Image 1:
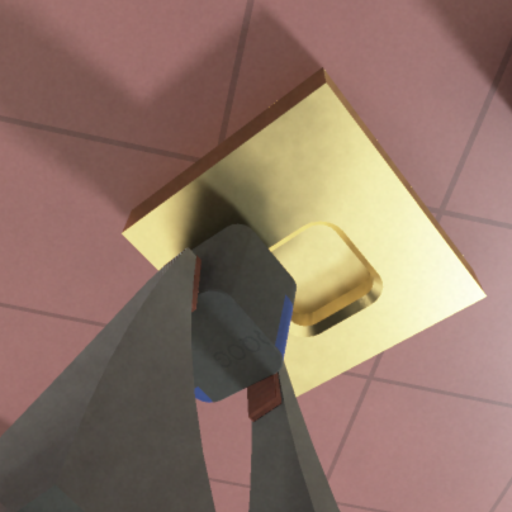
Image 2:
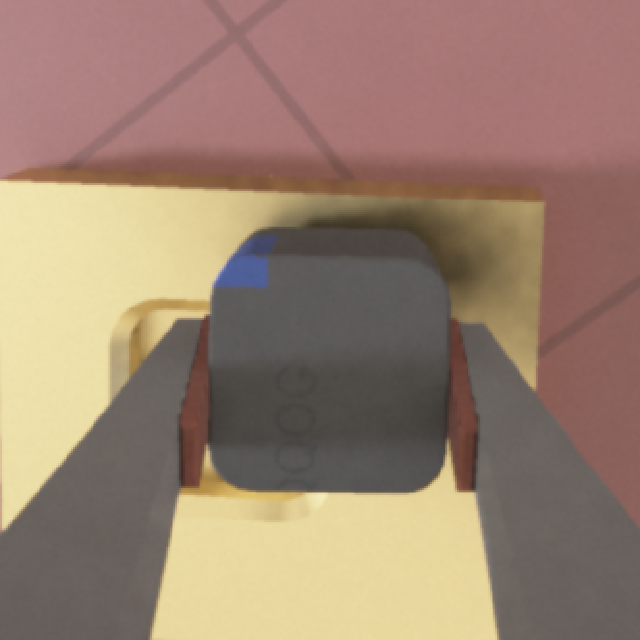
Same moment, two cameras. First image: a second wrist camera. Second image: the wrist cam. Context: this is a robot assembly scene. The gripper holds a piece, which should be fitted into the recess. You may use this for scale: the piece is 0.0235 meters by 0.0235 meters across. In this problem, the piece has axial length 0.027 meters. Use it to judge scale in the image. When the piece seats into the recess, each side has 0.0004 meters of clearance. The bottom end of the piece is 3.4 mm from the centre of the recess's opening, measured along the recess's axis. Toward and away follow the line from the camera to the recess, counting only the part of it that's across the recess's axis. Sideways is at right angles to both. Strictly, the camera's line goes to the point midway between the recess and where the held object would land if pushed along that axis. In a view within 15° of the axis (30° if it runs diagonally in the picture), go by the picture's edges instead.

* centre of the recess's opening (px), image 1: (312, 282)
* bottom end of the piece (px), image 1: (235, 277)
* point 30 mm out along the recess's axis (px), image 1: (319, 367)
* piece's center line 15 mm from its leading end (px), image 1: (222, 314)
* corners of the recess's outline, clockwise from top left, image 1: (242, 274), (324, 221), (382, 290), (301, 336)
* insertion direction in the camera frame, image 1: [0.06, -0.50, 0.87]
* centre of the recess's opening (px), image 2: (220, 411)
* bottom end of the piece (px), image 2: (332, 326)
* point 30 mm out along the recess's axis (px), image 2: (161, 509)
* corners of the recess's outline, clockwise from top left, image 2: (124, 312), (319, 321), (315, 509), (125, 498)
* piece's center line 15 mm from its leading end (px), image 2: (330, 352)
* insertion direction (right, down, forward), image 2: [0.10, -0.15, 0.98]
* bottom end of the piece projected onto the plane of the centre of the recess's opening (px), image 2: (335, 319)
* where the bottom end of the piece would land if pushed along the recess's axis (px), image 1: (236, 269)
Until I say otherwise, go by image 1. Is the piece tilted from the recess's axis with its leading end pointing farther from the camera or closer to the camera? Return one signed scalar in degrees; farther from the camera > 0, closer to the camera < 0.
1.2
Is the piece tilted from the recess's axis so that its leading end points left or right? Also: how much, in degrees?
7.4° right
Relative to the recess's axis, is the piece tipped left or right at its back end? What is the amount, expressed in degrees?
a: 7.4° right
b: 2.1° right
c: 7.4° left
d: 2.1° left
c
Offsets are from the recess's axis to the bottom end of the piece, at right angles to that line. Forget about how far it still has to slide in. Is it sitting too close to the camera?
Yes
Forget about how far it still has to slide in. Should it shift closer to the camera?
No
